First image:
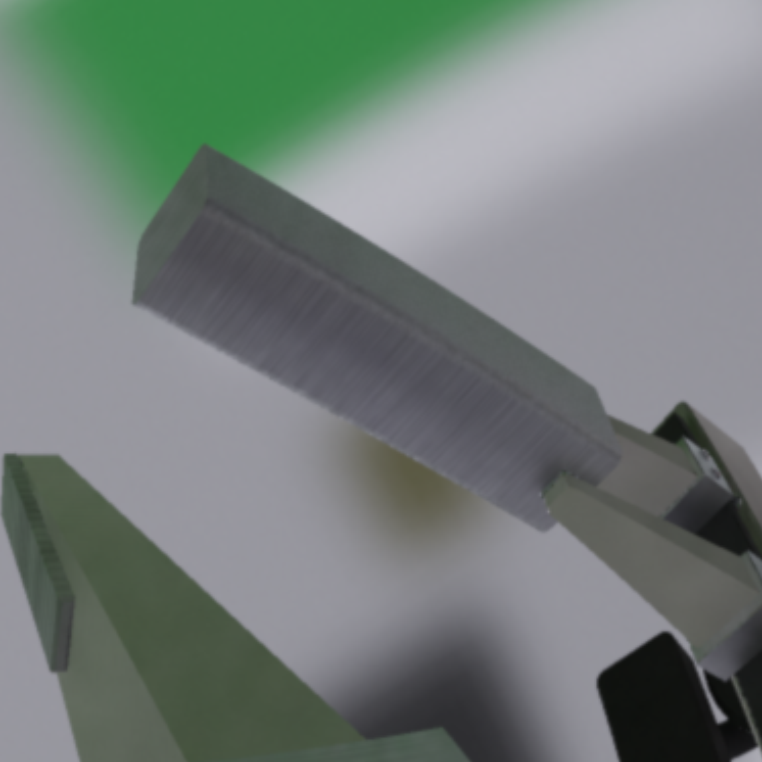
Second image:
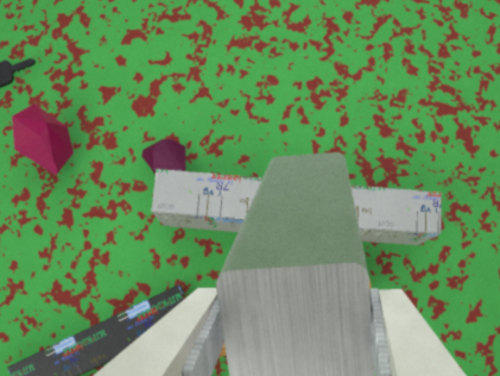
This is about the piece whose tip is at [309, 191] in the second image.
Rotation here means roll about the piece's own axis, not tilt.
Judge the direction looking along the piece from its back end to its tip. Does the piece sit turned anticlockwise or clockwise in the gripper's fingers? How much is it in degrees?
Anticlockwise, 4°
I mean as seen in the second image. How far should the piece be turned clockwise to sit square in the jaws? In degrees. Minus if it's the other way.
+4
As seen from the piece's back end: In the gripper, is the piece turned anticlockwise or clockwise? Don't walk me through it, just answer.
Anticlockwise
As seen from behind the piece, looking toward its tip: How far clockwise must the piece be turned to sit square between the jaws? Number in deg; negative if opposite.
+4
